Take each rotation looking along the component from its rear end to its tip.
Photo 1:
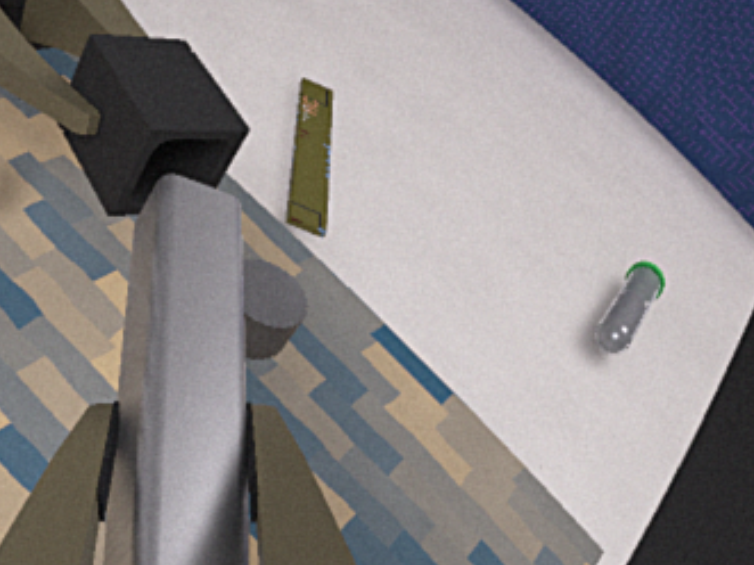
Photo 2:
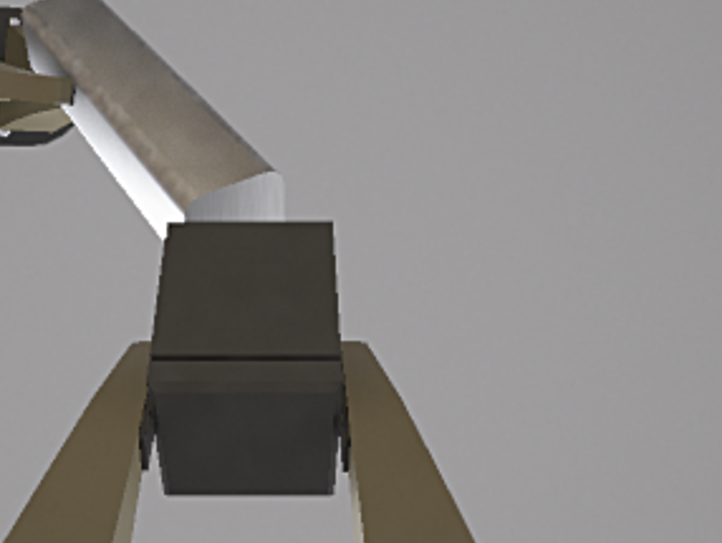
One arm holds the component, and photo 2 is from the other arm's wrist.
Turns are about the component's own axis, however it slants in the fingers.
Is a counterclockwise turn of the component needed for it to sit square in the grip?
yes
